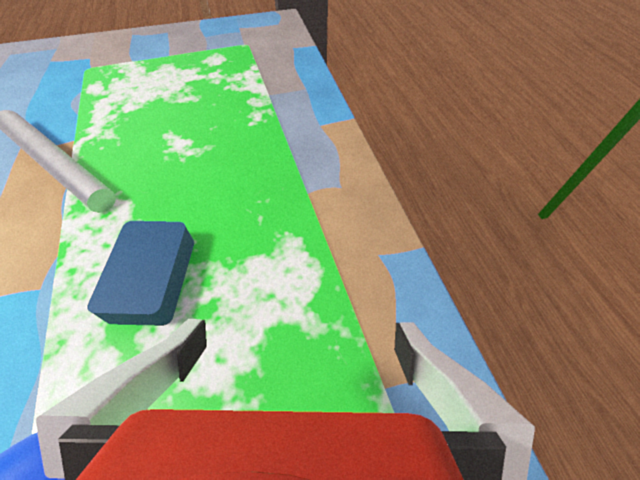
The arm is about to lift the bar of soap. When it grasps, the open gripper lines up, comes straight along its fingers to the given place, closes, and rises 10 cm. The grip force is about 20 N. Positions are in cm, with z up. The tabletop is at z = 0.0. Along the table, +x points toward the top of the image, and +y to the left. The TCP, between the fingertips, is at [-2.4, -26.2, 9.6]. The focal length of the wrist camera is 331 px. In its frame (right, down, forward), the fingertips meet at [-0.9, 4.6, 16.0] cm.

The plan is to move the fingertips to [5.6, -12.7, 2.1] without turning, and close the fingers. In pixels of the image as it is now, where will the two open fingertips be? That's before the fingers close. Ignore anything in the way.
[85, 265] and [197, 267]

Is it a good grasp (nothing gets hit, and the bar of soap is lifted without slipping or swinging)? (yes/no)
yes

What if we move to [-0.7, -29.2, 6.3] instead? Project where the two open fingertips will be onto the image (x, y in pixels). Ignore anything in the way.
[278, 323] and [431, 325]

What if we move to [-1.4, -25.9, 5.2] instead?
[224, 341] and [373, 343]

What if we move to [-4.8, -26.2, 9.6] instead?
[196, 387] and [401, 390]

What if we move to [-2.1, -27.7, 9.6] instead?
[237, 328] and [424, 331]
